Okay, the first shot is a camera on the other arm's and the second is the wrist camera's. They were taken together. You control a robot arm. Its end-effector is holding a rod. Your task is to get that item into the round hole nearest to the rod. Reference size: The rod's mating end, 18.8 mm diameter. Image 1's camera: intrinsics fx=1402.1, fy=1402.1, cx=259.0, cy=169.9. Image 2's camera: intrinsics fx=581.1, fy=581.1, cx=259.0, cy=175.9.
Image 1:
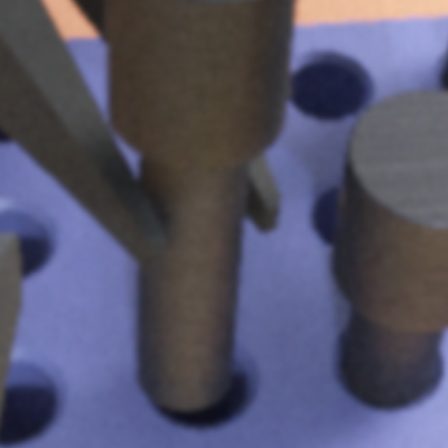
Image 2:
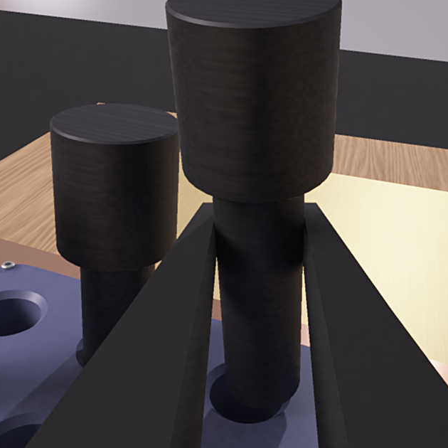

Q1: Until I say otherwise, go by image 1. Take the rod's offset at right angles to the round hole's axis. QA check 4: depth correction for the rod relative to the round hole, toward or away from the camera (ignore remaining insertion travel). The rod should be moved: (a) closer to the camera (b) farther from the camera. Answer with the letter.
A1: b
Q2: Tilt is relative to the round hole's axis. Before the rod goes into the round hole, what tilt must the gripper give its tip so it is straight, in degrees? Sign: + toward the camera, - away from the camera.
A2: -11°
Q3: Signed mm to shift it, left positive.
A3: -3.5 mm
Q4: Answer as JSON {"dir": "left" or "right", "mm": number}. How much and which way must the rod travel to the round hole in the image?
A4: {"dir": "right", "mm": 3.5}
